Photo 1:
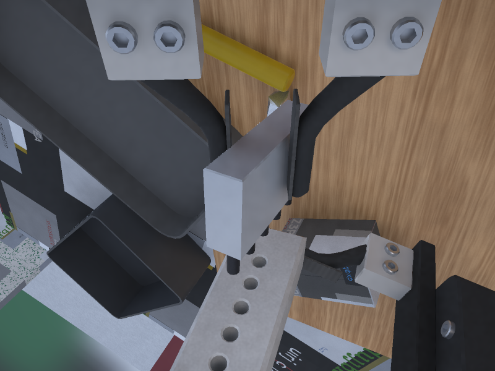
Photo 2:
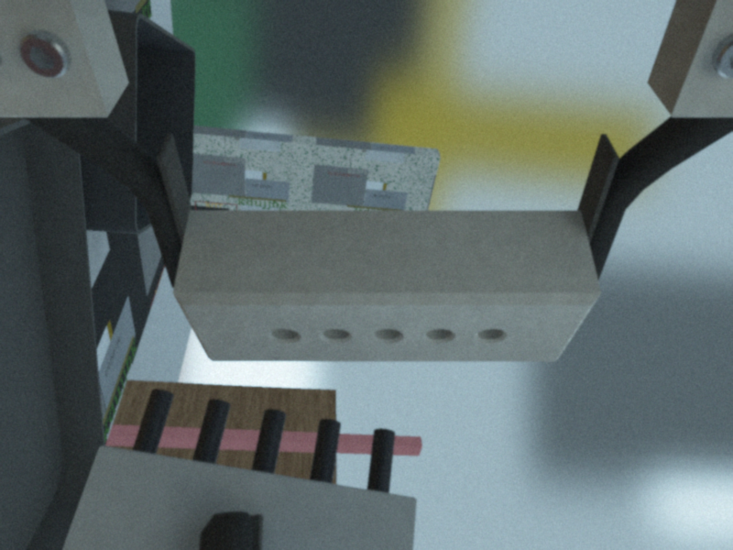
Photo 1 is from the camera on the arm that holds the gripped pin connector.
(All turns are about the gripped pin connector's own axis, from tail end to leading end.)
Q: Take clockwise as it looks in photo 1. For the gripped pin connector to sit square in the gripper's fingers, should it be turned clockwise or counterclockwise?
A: Counterclockwise
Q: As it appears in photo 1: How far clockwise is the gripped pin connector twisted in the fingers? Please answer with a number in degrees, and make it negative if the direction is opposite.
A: 29
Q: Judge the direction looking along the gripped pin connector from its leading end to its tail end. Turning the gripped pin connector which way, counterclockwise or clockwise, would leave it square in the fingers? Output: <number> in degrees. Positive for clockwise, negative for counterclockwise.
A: 29
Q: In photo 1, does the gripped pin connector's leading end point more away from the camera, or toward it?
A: Away
